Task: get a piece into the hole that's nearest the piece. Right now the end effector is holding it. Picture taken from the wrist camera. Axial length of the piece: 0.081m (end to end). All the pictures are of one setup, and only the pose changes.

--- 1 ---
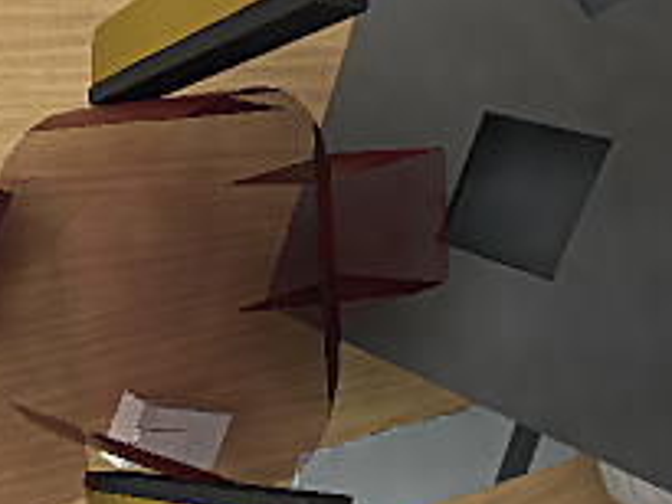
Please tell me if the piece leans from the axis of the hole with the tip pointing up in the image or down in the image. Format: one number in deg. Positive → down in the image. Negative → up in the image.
-15

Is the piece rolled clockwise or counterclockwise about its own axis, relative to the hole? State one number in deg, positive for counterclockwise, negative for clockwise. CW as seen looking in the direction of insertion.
+15

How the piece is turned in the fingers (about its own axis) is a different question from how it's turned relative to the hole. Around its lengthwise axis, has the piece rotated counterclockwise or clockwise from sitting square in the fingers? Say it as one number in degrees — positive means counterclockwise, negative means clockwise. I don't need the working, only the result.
-10

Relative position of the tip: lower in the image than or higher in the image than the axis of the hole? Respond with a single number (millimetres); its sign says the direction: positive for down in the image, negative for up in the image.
+3.9

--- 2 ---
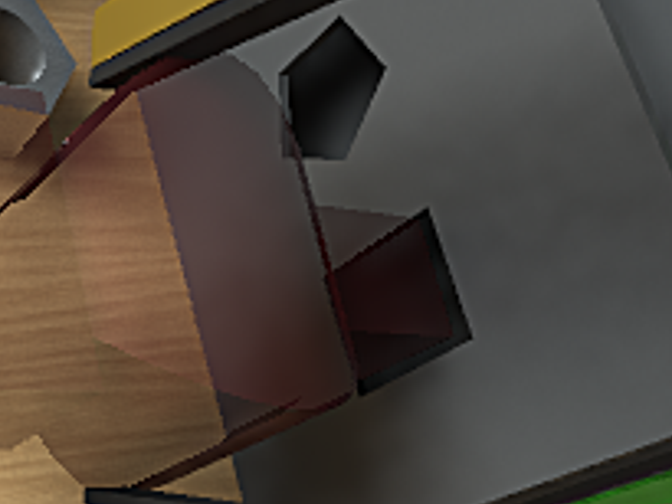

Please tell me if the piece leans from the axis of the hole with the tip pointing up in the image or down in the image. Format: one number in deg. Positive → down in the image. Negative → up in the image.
+1

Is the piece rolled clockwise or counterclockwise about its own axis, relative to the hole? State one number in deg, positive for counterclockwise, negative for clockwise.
-2

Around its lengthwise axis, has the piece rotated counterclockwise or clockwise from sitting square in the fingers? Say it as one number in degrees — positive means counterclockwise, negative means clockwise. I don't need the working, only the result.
+21

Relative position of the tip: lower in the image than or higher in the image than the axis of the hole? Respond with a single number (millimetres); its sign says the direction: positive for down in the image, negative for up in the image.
-0.1

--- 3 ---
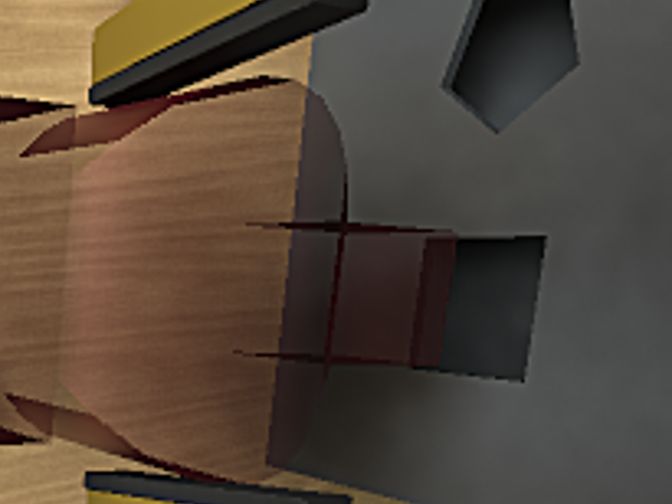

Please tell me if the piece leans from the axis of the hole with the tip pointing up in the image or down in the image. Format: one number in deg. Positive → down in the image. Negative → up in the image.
0

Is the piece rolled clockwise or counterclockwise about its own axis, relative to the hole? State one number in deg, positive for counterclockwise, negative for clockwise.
0

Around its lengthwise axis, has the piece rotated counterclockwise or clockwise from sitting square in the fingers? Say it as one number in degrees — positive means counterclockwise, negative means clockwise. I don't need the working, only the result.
-7

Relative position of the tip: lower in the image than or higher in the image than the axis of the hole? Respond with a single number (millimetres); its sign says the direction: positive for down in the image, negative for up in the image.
-0.8

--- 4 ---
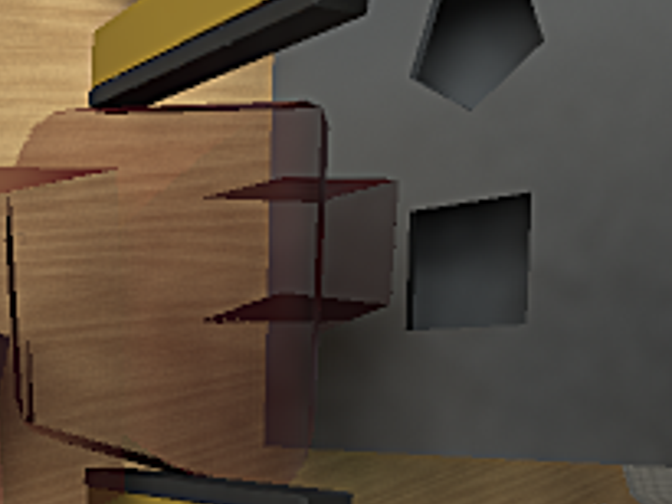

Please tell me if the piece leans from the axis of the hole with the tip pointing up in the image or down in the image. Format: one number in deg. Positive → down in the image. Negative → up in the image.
-14

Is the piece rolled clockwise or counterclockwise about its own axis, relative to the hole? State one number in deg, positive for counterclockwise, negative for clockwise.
-11

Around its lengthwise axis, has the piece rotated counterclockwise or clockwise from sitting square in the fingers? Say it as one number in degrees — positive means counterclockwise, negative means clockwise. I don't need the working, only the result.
-10

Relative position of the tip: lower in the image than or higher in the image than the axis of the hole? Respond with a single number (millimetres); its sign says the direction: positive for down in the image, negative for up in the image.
-1.8

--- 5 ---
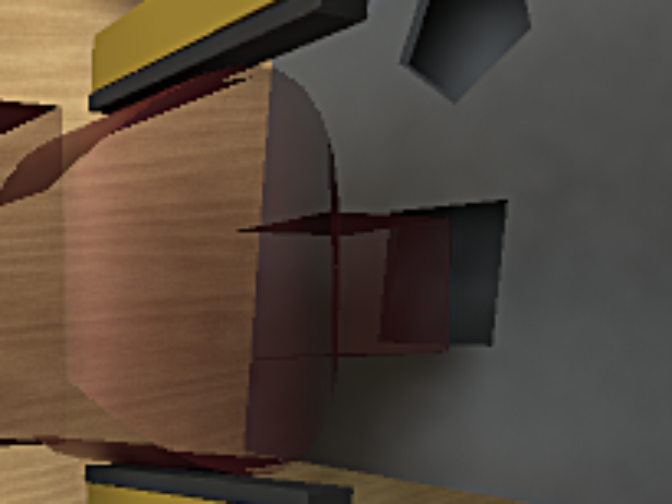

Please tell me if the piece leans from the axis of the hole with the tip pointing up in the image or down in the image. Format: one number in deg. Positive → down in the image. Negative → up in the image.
-1

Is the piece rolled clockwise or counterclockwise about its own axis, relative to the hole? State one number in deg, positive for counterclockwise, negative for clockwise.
+4

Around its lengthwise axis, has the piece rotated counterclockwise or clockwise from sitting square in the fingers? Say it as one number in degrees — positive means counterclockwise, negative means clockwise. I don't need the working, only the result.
0

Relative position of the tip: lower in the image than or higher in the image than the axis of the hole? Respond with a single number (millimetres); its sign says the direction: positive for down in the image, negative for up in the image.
+2.6

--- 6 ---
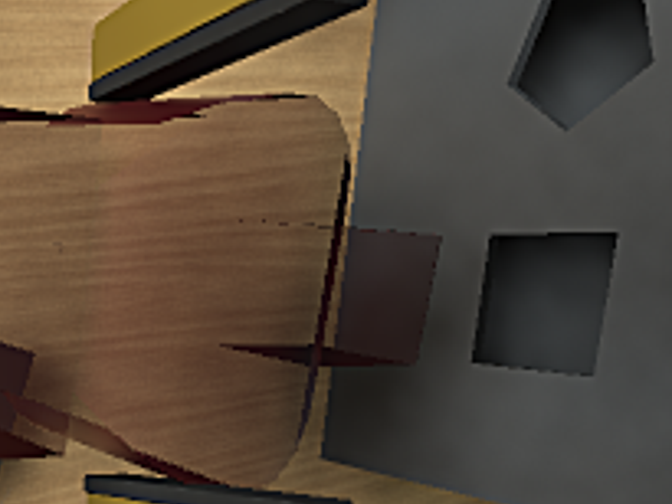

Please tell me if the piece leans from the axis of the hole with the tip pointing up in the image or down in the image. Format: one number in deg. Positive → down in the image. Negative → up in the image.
-1

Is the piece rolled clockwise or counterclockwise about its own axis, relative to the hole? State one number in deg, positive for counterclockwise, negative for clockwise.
-4

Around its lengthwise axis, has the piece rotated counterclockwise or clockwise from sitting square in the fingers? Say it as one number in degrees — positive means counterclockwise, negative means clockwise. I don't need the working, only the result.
-12

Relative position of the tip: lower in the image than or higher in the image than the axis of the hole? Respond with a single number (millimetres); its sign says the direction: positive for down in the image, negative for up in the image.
-0.1

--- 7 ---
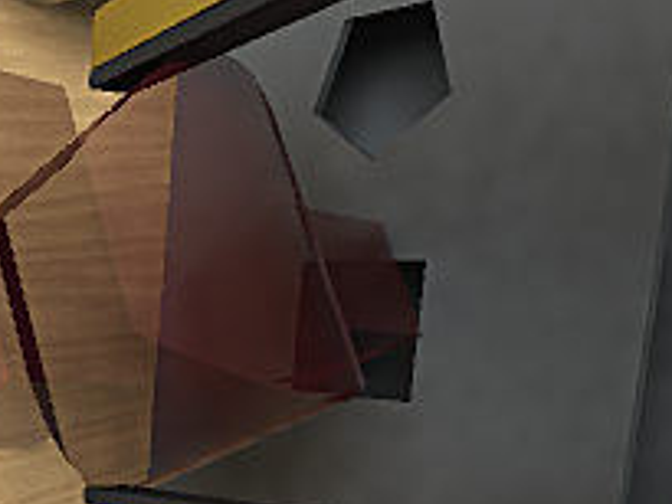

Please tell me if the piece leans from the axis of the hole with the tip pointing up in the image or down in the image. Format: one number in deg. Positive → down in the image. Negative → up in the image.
+2

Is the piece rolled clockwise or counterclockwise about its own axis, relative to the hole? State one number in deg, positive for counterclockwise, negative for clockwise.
+28

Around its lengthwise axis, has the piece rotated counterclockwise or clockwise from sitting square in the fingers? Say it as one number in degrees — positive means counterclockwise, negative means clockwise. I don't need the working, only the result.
+22

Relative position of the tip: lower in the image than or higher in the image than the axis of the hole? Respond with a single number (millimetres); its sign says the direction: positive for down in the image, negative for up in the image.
-3.4

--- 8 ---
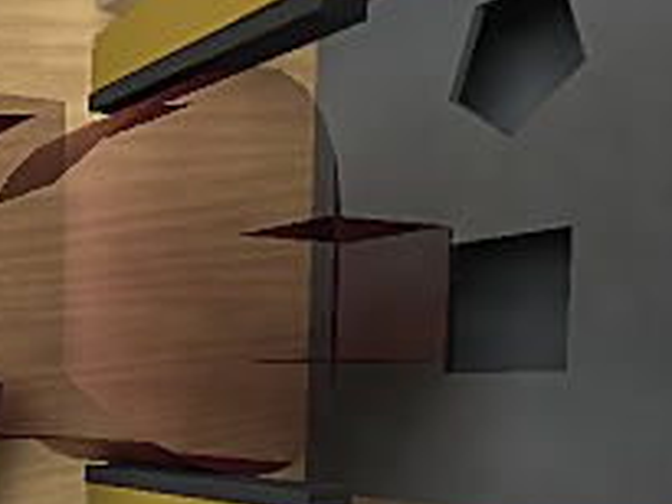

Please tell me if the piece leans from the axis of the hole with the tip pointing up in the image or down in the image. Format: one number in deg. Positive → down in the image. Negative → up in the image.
0

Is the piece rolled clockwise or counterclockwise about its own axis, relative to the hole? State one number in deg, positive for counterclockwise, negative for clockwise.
0

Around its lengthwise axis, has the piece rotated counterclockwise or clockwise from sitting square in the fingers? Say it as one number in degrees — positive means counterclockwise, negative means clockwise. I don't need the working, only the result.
0

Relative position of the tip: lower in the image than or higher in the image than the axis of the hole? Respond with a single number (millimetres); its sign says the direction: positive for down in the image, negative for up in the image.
0.0
